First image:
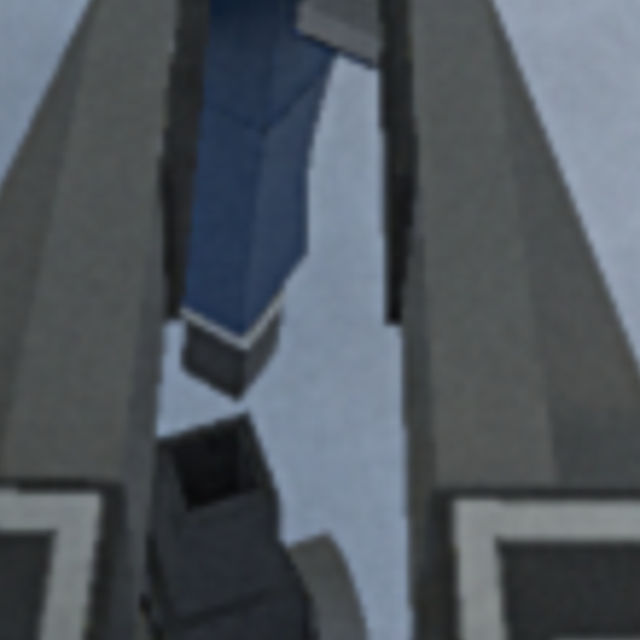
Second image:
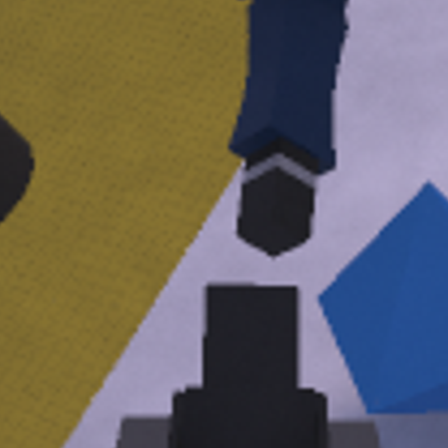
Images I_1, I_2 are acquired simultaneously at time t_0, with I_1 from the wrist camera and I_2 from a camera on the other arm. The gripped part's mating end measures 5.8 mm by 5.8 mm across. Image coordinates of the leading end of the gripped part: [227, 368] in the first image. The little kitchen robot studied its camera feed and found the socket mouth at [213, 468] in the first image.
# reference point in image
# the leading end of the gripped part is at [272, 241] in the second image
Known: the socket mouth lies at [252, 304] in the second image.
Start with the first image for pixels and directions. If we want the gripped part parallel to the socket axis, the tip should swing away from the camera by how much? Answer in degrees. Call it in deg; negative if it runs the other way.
1
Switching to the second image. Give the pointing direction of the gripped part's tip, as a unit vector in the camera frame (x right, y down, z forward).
[-0.10, 0.91, -0.41]
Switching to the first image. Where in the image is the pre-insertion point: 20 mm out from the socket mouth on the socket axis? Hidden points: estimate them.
[211, 309]
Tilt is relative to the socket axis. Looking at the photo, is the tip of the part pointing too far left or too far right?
It's pointing too far left.
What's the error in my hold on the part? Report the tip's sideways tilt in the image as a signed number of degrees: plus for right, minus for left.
-5°
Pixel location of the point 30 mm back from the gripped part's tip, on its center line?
[260, 93]
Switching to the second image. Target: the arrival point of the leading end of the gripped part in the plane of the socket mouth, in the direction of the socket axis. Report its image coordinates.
[271, 315]
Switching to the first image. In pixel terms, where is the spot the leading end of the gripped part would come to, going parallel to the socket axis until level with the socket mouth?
[228, 436]
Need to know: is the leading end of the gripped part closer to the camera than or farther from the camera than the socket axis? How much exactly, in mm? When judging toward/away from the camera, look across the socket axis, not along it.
farther, 2.9 mm
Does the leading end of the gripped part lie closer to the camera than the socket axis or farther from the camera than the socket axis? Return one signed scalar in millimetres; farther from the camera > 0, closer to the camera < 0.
2.9
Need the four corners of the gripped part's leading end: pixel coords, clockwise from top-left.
[218, 334], [268, 361], [237, 403], [186, 375]
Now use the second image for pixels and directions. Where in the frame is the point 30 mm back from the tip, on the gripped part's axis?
[297, 27]
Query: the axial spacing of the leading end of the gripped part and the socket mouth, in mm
9.1 mm
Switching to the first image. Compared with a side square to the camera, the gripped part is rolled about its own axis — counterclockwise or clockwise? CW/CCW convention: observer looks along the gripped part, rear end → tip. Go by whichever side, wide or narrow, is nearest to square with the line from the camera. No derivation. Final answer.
clockwise
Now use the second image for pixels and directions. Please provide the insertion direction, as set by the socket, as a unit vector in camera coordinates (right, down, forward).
[-0.01, 0.91, -0.41]
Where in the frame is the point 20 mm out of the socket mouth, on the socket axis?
[256, 144]
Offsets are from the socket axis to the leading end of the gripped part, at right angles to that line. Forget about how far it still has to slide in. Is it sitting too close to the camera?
No
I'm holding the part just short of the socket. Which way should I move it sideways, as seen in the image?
Left.
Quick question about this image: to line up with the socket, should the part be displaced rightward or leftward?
It should be displaced leftward.
